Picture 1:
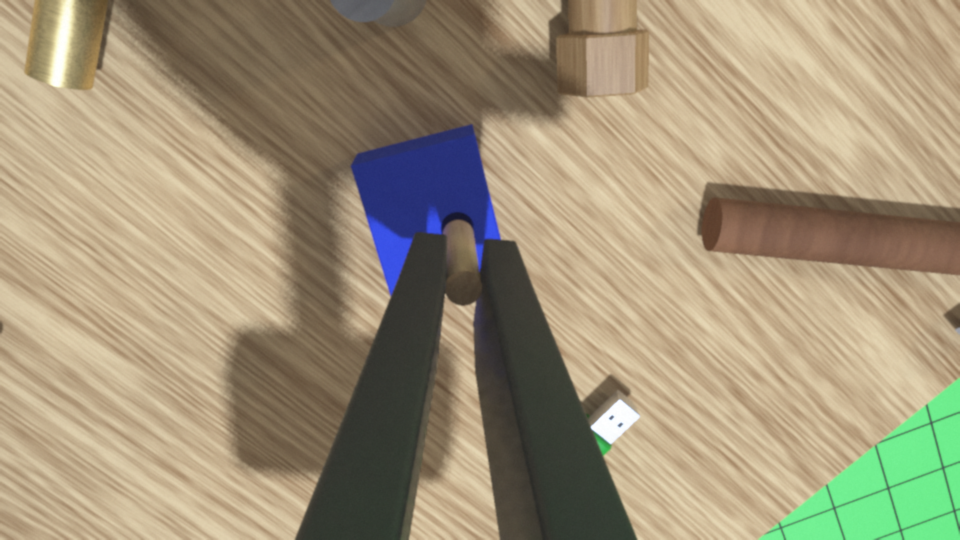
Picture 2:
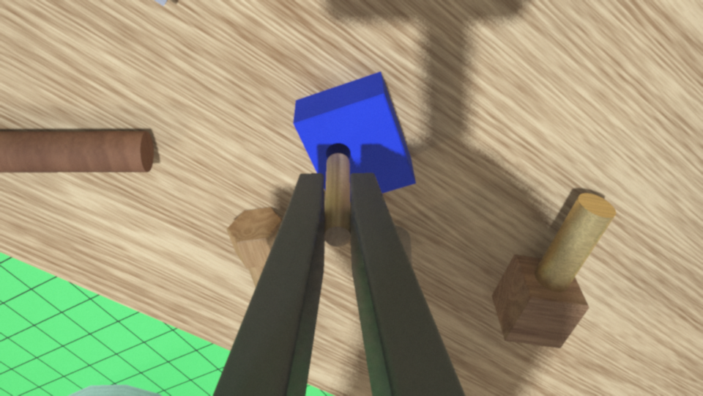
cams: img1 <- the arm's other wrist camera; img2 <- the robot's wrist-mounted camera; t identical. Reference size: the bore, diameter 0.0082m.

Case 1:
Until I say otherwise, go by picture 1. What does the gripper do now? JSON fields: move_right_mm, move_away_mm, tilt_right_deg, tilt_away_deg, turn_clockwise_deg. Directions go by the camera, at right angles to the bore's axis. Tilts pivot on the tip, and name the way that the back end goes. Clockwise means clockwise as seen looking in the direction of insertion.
{"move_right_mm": -0.1, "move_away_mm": 0.0, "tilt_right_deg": -1, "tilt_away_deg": 0, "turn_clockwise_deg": 0}
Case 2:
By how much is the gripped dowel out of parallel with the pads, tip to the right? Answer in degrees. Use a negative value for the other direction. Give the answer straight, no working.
-1
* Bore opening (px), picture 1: (457, 228)
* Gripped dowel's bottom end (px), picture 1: (458, 234)
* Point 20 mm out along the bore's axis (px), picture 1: (458, 253)
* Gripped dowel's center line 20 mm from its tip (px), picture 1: (460, 262)
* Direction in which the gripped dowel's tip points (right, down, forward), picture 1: [-0.05, -0.33, 0.94]
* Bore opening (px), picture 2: (338, 153)
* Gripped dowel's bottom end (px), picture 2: (338, 162)
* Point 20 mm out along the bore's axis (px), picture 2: (338, 189)
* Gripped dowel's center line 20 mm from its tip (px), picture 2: (337, 201)
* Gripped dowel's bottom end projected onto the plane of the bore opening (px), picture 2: (338, 153)
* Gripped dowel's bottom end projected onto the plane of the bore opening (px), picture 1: (457, 228)
